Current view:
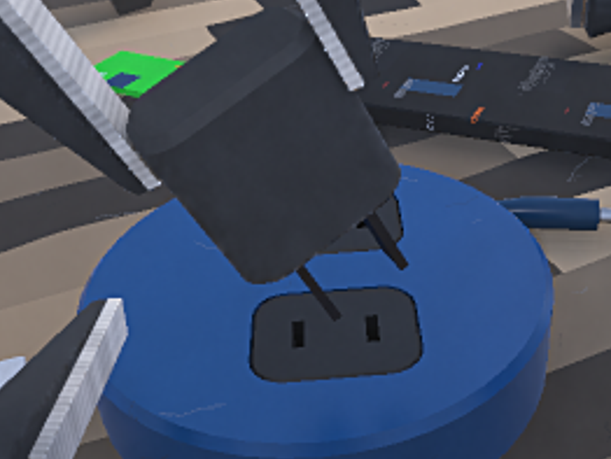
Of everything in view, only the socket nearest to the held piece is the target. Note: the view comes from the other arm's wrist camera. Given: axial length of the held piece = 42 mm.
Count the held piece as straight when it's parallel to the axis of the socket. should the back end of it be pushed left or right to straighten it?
right

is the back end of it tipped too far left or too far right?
left

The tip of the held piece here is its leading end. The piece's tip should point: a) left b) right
a

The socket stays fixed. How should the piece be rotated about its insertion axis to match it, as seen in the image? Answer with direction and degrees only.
clockwise 22 degrees

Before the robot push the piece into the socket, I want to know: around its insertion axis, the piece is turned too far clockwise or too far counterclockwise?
Too far counterclockwise

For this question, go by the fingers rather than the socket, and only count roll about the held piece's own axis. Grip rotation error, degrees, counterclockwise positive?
+21°

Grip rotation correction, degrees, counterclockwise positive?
-21°

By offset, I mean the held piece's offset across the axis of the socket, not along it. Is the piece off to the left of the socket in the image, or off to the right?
It's off to the right.

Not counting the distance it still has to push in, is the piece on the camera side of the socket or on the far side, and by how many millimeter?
On the camera side, 7.2 mm.

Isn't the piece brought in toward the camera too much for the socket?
Yes

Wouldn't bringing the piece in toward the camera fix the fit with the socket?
No

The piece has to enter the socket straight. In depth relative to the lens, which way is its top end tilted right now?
Toward the lens

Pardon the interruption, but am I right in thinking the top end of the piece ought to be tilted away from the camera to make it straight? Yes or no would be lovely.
Yes
